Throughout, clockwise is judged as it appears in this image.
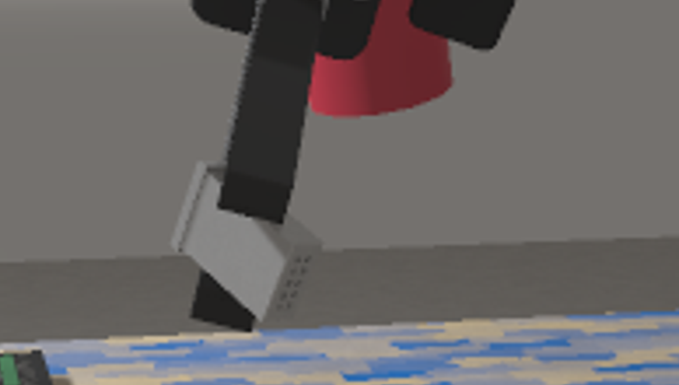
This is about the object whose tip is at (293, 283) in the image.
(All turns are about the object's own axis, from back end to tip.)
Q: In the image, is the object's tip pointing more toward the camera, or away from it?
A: Toward
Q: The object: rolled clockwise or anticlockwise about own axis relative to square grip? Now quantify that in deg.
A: Clockwise, 13°
